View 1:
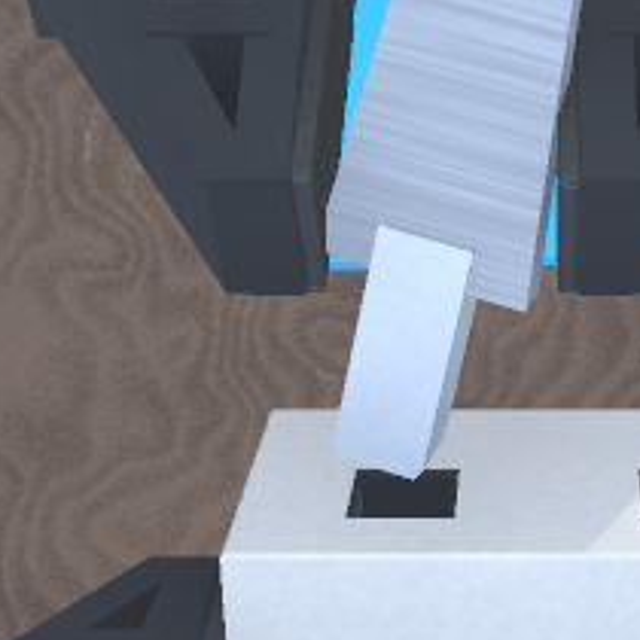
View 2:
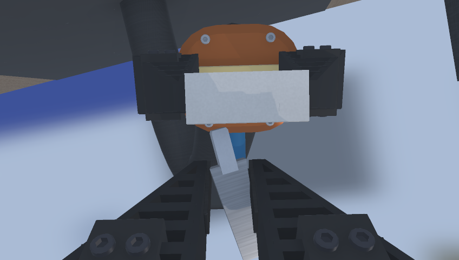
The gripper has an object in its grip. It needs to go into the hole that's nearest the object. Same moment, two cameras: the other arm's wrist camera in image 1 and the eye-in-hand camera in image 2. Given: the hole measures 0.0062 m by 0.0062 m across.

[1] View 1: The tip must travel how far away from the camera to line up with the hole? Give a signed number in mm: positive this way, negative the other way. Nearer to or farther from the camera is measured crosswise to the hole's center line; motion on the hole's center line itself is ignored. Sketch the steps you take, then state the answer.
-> View 1: tip at (386, 453), hole at (404, 493)
View 2: tip at (217, 129), hole at (220, 121)
Let g be the gap along the axis, d the offset away from view 1's camera, and s the offset to the right in view 1
s ≈ -1.0 mm
In view 1 it looks 2.6 mm out along the axis: 0.89 g + 0.45 d = 2.6
In view 2 it looks 2.6 mm out along the axis: 1.0 g + 0.05 d + 0.01 s = 2.6
Solving: g = 2.6 mm, d = 0.7 mm
So: -0.7
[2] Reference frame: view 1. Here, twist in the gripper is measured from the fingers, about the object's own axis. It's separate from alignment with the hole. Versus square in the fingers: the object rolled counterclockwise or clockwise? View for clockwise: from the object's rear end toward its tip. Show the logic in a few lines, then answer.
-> Across its tip, its midline runs from (350, 441) to (423, 464)
Square in the fingers, that would run from (348, 444) to (425, 461)
So it's rolled about 11° clockwise
So: Clockwise
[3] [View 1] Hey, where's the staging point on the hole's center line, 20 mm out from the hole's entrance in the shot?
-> (394, 196)
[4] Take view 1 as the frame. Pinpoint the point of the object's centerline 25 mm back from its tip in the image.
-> (470, 81)
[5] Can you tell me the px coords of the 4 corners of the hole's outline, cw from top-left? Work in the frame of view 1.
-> (360, 472), (454, 472), (449, 515), (351, 515)
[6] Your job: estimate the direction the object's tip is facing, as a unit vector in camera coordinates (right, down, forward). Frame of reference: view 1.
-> [-0.23, 0.90, 0.36]
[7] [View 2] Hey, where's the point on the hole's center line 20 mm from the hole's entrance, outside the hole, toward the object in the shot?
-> (222, 176)
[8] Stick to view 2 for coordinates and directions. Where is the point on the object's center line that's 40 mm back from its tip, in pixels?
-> (245, 234)
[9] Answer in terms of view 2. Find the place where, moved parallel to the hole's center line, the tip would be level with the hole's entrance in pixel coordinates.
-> (217, 121)
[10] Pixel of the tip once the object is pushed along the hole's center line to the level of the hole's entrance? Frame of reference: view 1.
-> (388, 489)
